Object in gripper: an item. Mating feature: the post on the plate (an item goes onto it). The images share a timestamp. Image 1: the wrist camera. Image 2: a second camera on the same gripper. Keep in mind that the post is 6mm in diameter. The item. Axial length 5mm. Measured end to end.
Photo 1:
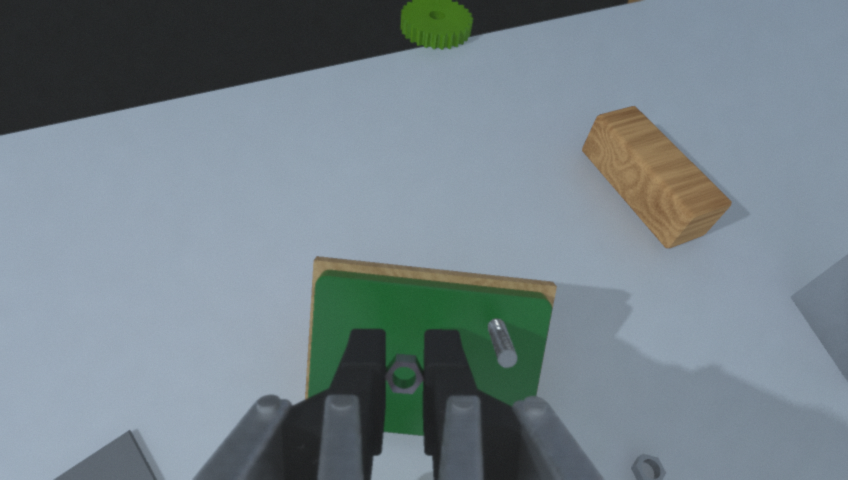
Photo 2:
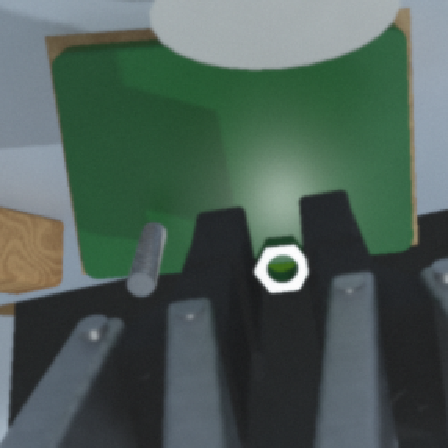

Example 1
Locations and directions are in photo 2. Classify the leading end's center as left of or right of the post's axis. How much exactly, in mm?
28.4 mm right

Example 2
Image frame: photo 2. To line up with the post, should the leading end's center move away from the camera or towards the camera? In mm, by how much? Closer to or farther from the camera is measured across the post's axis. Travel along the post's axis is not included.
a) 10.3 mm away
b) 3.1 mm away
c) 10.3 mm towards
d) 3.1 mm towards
a

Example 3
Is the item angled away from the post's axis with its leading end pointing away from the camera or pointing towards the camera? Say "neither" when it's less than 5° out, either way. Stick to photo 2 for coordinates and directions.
neither

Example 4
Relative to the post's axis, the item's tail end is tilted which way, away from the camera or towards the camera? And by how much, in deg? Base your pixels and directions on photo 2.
0.0°
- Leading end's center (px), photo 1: [404, 368]
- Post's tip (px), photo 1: [507, 358]
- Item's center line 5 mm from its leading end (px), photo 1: [404, 377]
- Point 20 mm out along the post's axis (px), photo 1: [520, 395]
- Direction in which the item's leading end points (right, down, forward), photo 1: [0.00, -0.24, 0.97]
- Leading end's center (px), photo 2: [281, 256]
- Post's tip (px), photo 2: [141, 284]
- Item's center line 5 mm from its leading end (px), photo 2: [282, 268]
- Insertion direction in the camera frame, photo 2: [-0.06, -0.26, 0.96]
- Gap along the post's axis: 2.8 mm
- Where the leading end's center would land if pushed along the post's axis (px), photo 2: [281, 250]
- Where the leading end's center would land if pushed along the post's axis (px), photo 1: [405, 364]

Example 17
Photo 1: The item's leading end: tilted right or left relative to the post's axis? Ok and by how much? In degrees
0.0°
